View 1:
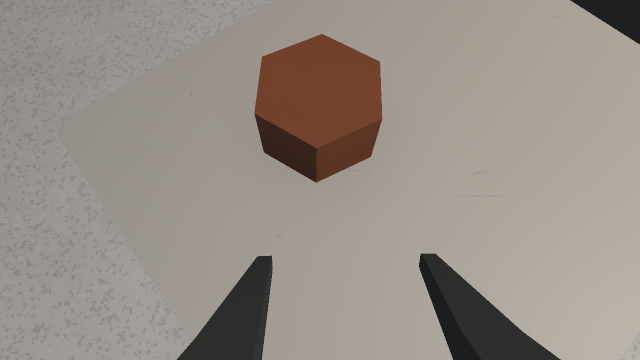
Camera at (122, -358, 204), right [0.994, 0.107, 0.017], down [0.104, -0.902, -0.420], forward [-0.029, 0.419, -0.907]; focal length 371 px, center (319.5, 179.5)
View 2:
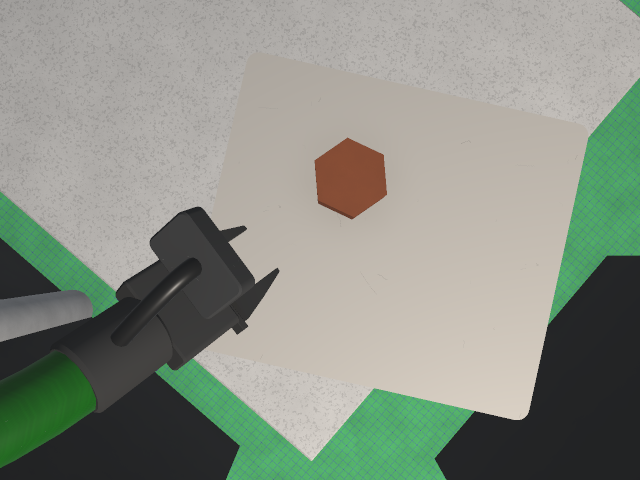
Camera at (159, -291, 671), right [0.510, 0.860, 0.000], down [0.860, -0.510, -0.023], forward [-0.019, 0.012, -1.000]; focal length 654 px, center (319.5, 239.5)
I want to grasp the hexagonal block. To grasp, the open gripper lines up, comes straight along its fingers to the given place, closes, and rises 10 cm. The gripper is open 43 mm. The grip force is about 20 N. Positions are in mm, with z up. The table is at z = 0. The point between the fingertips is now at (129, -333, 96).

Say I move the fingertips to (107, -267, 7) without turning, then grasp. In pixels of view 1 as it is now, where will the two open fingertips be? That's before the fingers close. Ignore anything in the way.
(270, 178) and (343, 177)

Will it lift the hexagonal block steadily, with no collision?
No.

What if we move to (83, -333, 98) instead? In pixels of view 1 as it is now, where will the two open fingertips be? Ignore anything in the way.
(116, 242) and (266, 240)

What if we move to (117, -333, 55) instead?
(253, 281) and (362, 279)
